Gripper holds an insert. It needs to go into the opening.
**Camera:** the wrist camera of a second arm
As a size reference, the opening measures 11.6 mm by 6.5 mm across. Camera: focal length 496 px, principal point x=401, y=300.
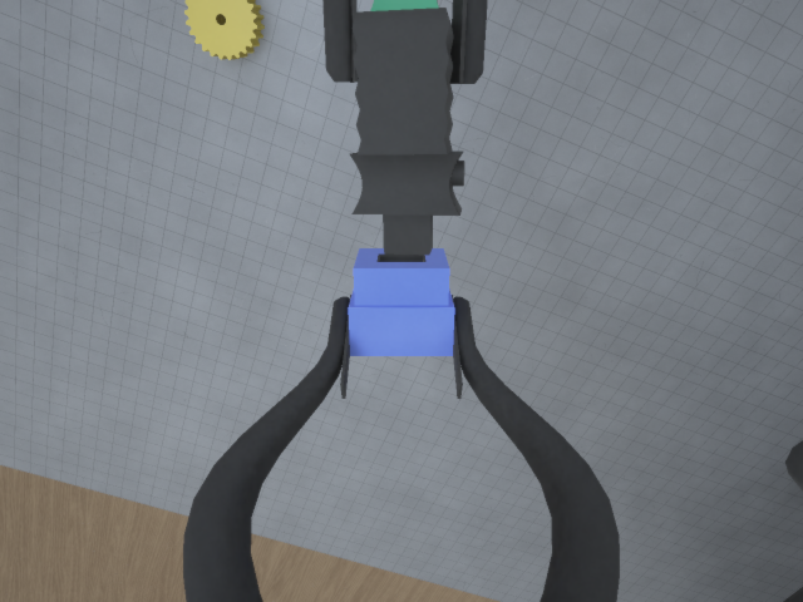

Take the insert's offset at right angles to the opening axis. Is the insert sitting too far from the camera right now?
No
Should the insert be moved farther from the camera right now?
Yes
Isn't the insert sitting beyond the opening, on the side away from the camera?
No
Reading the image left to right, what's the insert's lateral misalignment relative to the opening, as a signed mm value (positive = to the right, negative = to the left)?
+1.7 mm
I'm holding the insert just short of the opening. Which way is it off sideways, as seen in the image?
Right.
